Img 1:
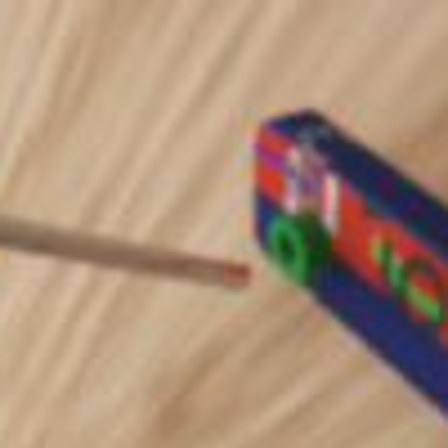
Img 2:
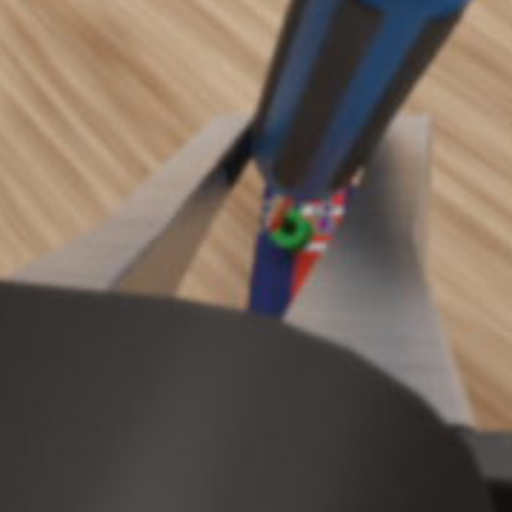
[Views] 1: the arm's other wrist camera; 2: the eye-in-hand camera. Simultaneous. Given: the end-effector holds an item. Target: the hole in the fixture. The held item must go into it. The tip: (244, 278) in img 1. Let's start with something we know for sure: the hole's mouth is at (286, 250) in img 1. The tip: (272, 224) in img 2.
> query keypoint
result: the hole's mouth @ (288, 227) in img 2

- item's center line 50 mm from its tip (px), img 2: (312, 136)
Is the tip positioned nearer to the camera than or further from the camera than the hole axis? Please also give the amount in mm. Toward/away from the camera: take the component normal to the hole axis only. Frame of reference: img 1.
nearer, 1.2 mm
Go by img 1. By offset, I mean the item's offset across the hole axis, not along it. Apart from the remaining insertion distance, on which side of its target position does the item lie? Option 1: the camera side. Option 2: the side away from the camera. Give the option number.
1
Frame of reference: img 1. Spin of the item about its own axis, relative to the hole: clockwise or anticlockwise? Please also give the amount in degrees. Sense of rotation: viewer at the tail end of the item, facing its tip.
Hard to tell from this view: probably between 26° clockwise and 18° anticlockwise. A closer look or another angle would help.
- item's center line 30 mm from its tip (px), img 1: (39, 238)
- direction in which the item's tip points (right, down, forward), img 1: [0.70, 0.21, 0.68]
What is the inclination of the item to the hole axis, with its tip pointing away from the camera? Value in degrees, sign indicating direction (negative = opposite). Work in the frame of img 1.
+18
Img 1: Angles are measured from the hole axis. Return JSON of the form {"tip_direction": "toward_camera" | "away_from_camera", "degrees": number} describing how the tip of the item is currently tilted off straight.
{"tip_direction": "away_from_camera", "degrees": 18}
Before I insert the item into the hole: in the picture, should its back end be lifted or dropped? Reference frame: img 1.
Dropped
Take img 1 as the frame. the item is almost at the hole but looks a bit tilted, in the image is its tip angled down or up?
its tip is angled down.
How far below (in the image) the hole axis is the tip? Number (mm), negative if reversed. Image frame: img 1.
+1.8
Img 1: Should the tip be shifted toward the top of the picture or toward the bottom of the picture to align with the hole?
up
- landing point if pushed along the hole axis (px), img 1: (295, 262)
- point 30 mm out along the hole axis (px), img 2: (236, 174)
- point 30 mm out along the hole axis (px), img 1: (70, 317)
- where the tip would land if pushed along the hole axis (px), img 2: (284, 236)
